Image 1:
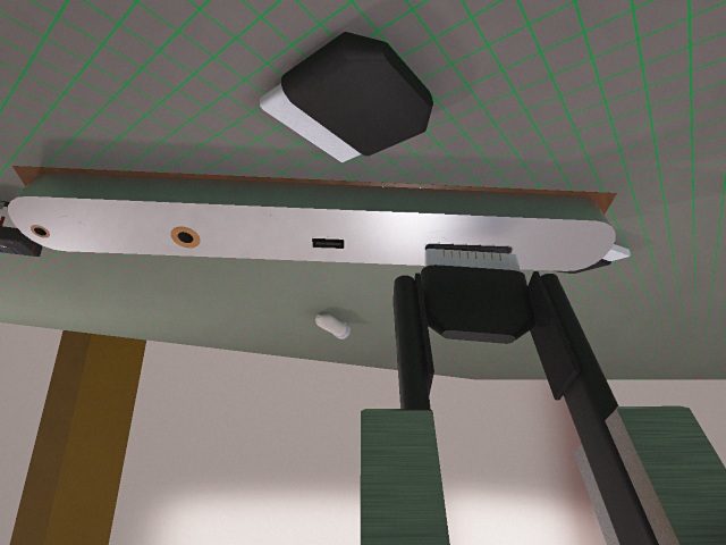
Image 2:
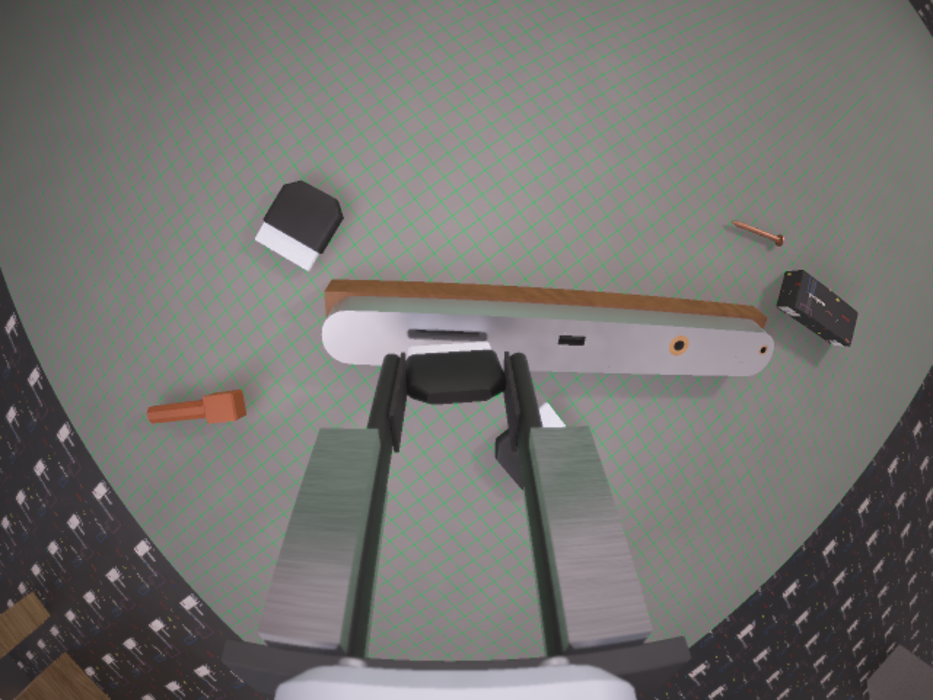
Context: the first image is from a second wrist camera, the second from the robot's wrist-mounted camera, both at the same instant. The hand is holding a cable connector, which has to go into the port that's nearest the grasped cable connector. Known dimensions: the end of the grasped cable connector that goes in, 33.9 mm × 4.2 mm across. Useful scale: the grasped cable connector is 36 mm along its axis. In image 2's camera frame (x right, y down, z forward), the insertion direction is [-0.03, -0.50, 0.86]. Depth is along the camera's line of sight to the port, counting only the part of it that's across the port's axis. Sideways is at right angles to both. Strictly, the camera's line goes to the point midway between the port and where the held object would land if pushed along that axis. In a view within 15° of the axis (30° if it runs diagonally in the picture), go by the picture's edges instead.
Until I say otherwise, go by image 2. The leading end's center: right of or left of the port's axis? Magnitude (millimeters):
Right, 0.9 mm

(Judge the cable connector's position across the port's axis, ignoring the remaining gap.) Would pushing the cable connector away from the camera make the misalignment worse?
Yes

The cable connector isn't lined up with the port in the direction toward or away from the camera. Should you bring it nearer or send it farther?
Nearer
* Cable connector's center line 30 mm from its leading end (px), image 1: [476, 320]

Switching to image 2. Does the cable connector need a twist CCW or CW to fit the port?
It needs a 3.5° twist CW.

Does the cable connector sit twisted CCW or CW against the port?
It sits twisted 3.5° CCW.
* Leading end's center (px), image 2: [449, 348]
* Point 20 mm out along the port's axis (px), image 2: [447, 359]
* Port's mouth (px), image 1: [468, 249]
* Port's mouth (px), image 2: [447, 335]
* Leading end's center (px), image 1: [470, 254]
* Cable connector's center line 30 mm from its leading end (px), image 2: [457, 387]
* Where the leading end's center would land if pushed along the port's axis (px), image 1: [467, 243]
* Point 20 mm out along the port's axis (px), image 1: [478, 287]

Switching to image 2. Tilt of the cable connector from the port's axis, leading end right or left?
Left

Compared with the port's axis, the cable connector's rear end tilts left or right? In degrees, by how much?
Right, 5.7°
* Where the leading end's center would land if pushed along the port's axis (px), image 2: [449, 341]
